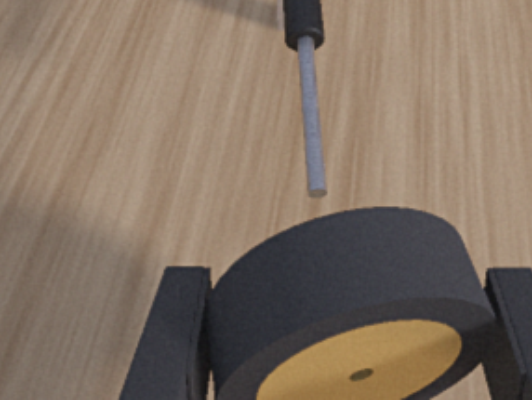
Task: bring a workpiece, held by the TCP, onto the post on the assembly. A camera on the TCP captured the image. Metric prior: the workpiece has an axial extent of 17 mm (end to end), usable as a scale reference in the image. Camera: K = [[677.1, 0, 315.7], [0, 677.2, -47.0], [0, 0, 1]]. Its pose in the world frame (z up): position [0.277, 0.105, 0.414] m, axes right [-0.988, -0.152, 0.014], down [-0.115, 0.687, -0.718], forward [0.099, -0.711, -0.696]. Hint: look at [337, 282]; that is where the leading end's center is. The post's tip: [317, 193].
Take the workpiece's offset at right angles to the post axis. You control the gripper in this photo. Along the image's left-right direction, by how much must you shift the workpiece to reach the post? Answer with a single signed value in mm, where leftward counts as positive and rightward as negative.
+2.5 mm
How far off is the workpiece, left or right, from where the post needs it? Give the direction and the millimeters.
2.5 mm right
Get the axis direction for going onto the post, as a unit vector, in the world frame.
[0.23, -0.97, 0.00]
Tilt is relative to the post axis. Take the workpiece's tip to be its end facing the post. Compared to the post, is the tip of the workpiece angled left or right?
Left.
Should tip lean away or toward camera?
toward
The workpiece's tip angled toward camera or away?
away
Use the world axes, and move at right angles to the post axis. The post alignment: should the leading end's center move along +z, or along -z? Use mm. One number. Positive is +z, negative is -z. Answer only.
1.3
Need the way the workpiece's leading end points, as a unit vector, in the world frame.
[0.37, -0.92, -0.11]
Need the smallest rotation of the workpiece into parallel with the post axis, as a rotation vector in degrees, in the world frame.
[-6, -1, -8]
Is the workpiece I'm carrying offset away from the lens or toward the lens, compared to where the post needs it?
It's offset away from the lens.
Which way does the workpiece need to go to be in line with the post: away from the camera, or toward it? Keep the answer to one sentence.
It needs to go toward the camera.
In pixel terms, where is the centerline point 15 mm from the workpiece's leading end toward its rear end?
[358, 364]
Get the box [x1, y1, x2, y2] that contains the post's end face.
[307, 188, 327, 198]
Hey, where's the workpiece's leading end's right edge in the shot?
[461, 250]
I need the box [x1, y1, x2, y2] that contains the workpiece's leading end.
[205, 203, 462, 347]
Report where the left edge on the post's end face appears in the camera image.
[307, 194]
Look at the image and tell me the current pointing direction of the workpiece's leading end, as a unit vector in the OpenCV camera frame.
[-0.22, -0.59, 0.77]
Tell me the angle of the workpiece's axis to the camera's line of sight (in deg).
64.6 degrees
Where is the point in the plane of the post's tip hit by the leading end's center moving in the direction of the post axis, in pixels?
[329, 195]
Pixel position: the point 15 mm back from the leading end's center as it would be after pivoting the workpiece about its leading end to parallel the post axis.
[346, 369]
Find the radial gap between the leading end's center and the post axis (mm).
2.9 mm
